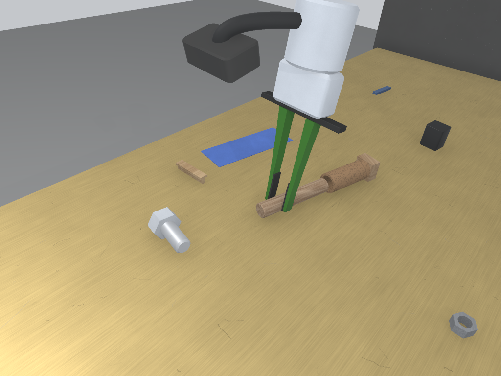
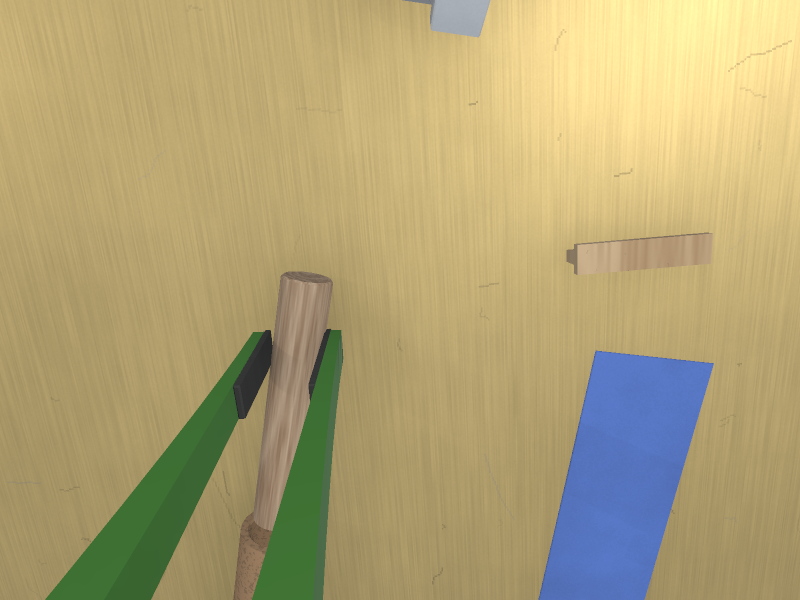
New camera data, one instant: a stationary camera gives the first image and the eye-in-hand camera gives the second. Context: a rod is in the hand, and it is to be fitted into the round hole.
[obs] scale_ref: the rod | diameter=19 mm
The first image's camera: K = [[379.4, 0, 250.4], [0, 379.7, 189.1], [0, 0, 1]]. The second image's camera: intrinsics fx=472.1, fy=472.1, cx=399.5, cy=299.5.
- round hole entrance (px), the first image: (327, 183)
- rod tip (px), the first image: (323, 184)
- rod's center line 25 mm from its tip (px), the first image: (309, 190)
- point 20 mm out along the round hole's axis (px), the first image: (315, 188)
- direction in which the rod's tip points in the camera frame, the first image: [0.83, -0.31, 0.47]
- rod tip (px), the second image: (276, 516)
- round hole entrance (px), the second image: (275, 528)
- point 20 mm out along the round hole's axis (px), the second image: (280, 486)
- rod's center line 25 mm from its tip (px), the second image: (283, 463)
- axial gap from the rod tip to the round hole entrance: 5.7 mm
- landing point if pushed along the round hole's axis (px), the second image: (275, 527)
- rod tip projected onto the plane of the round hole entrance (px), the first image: (327, 183)
